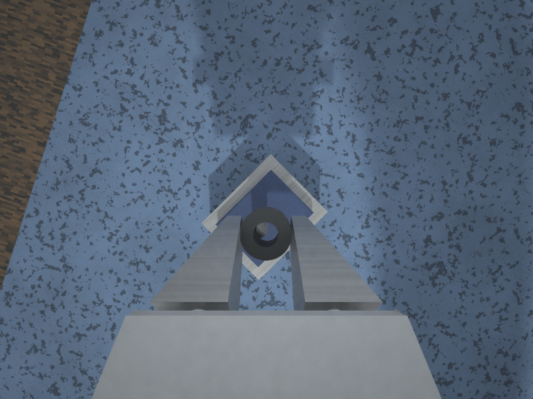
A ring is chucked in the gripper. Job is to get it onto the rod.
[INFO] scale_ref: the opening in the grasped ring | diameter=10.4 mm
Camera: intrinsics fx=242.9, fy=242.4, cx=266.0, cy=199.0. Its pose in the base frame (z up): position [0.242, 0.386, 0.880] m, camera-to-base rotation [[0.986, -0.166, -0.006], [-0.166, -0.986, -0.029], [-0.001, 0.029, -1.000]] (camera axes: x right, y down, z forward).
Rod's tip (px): (258, 228)
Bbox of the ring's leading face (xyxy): [244, 206, 290, 252]
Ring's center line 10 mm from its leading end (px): (266, 233)
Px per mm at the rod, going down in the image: 2.1
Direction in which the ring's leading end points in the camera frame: [0.05, -0.03, 1.00]
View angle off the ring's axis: 9.3 deg
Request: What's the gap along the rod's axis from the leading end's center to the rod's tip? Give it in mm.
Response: Unclear from nearly end-on: about 0 to 12 mm. A look from the side would settle it.
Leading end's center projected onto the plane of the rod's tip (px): (267, 229)
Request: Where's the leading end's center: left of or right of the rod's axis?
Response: Right
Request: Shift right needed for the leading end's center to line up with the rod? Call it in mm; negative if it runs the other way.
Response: -4.4
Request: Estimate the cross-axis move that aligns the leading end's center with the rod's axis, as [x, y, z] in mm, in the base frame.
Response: [-4.3, 0.9, 0.0]
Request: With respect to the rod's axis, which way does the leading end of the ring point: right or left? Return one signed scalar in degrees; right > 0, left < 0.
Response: 3.1
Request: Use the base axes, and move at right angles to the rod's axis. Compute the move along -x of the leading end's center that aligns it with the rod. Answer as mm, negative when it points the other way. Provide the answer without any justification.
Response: 4.3
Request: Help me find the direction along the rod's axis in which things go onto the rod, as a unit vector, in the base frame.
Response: [0.00, 0.00, -1.00]
